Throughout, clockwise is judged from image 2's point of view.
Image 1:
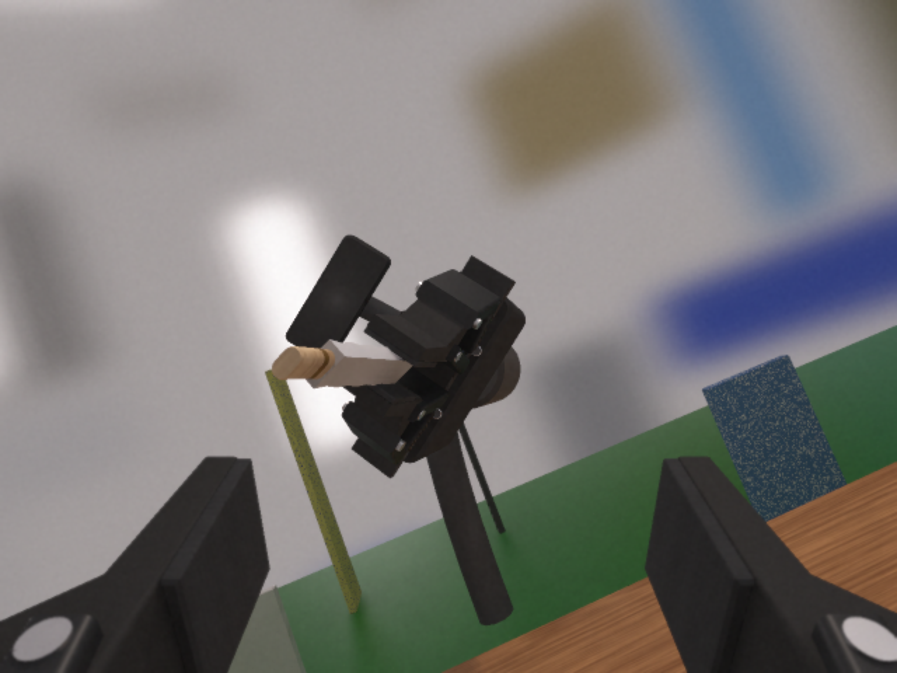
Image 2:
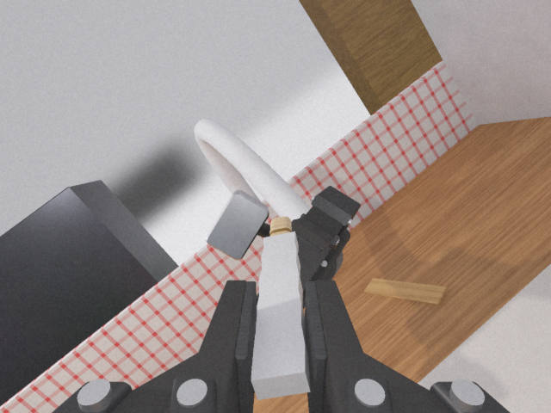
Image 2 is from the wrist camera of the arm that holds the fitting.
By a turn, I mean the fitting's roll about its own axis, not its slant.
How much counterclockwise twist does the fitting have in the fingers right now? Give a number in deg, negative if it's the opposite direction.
+13

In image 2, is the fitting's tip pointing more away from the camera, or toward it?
away
